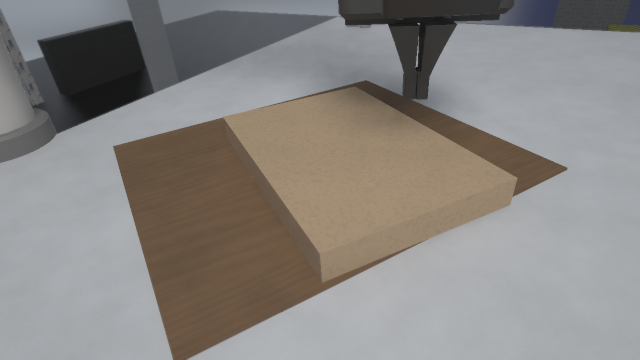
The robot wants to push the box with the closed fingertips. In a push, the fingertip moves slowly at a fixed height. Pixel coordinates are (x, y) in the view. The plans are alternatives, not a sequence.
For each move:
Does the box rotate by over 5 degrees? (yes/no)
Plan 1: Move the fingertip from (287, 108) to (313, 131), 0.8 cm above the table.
no
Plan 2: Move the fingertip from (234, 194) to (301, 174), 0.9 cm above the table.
no
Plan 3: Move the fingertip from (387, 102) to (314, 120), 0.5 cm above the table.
yes
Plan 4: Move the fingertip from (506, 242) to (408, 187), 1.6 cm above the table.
no
